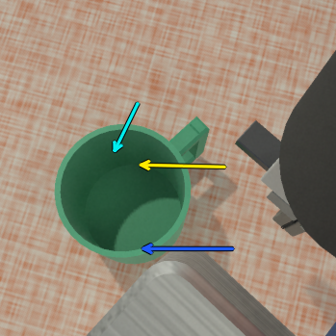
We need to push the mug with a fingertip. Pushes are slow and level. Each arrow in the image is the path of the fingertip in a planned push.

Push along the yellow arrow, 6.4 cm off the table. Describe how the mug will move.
It slides, and turns counterclockwise by about 25° (seen from above).
